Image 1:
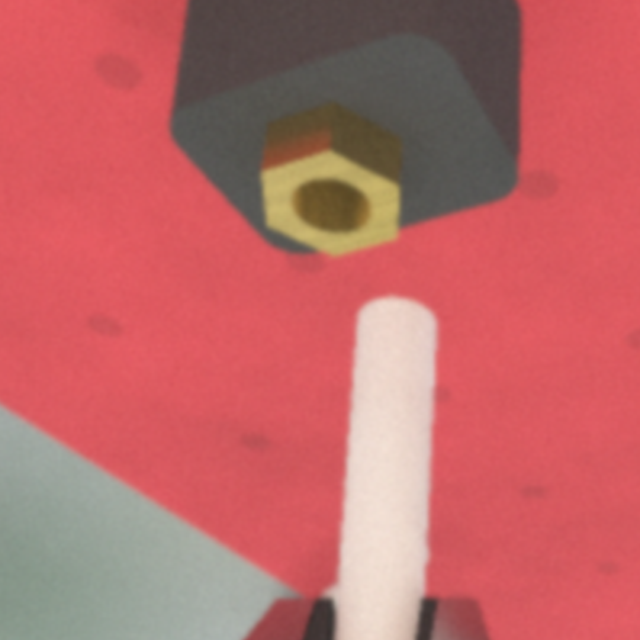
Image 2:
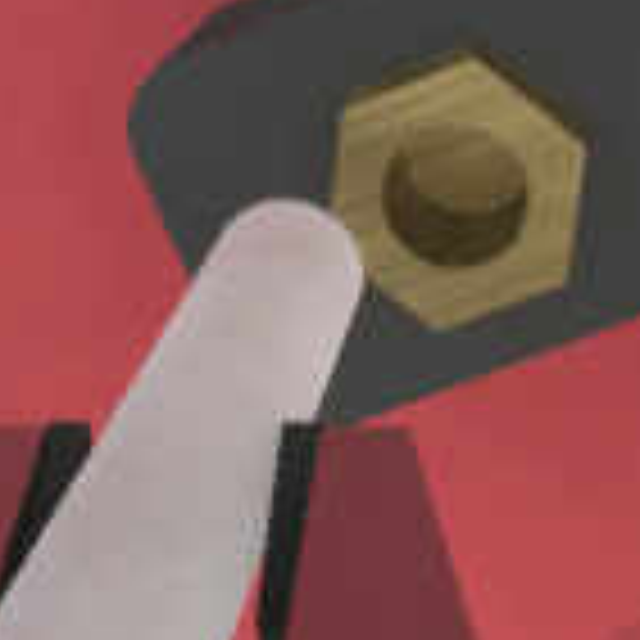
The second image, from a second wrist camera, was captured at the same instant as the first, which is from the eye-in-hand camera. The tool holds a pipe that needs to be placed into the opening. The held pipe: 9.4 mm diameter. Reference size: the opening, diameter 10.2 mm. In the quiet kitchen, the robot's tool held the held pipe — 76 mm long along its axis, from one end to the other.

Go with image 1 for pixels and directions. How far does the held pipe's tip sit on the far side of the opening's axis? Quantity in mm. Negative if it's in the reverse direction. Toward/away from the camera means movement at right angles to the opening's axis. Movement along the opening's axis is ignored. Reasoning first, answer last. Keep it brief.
Image 1: leading end at [397, 323], opening at [331, 206]
Image 2: leading end at [287, 272], opening at [455, 197]
Let g be the gap along the axis, d the offset away from image 1's camera, and s the offset to the right in image 1
s ≈ 9.0 mm
In image 1 it looks 12.1 mm out along the axis: 0.76 g + 0.65 d - 0.02 s = 12.1
In image 2 it looks 7.6 mm out along the axis: 0.22 g - 0.97 d + 0.1 s = 7.6
Solving: g = 18.5 mm, d = -2.7 mm
Final answer: -2.7
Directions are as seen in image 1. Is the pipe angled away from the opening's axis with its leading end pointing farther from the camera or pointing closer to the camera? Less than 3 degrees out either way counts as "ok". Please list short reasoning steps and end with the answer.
Leading end at [397, 323]
30 mm back along its center line: [384, 542]
If it were straight, that would be at [383, 545]
The difference has a component of 2.2 px closer to the camera
At about 3.96 px/mm, that's 2.2 / 3.96 = 0.6 mm
Its tail end leans asin(0.6 / 30) = 1° that way, so its leading end points farther from the camera
Final answer: ok
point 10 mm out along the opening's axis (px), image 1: [326, 271]
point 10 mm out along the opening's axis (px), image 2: [446, 228]
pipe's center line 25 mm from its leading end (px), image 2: [231, 388]
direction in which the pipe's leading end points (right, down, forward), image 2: [0.01, -0.35, 0.93]
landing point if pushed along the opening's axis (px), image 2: [319, 210]
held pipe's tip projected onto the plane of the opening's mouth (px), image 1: [404, 201]
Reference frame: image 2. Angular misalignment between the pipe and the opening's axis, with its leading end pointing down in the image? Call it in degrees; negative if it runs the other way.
-1
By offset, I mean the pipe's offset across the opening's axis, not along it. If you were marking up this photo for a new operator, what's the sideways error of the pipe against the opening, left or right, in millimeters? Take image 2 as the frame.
Left, 9.4 mm
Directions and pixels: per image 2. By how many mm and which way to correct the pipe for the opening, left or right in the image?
9.4 mm right
